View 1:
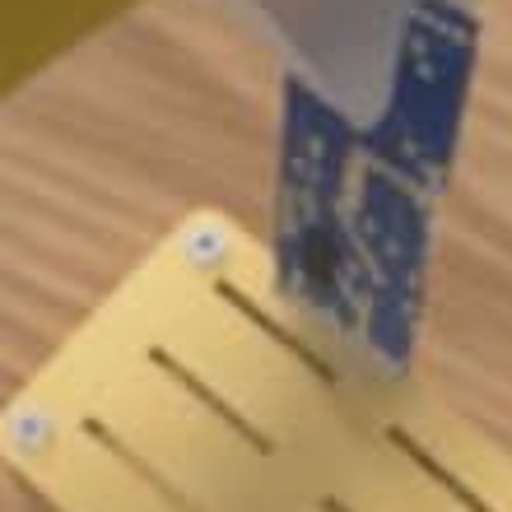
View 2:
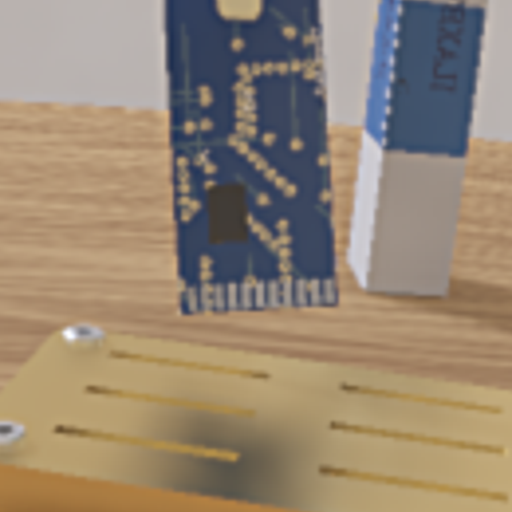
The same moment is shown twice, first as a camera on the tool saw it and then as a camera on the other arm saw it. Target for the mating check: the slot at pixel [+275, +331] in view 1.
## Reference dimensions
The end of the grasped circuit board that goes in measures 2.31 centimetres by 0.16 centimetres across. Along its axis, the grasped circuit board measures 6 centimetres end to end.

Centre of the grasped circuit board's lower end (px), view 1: (338, 334)
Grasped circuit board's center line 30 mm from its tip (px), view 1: (358, 180)
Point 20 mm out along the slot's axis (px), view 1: (269, 284)
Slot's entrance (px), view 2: (189, 364)
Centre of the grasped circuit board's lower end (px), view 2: (258, 310)
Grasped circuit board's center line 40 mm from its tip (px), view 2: (243, 38)
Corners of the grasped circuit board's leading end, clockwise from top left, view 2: (179, 314), (337, 306), (338, 306), (181, 314)
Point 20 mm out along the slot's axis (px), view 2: (199, 232)
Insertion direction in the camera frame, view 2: [-0.09, 0.91, 0.42]
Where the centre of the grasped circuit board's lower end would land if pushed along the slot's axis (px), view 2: (253, 364)
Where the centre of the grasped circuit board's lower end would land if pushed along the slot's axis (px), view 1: (337, 352)
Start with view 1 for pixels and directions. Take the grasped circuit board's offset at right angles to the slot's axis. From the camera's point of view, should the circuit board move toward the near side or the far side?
Toward the far side.
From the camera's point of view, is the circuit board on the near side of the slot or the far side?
The near side.
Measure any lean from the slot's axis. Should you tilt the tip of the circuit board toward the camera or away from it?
away
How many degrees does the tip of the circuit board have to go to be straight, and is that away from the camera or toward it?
21°, away from the camera
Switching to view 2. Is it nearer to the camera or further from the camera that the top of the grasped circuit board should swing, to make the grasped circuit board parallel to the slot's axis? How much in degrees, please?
Nearer, 19 degrees
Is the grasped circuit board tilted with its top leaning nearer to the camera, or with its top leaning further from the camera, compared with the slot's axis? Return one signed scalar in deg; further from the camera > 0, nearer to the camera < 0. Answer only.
+19
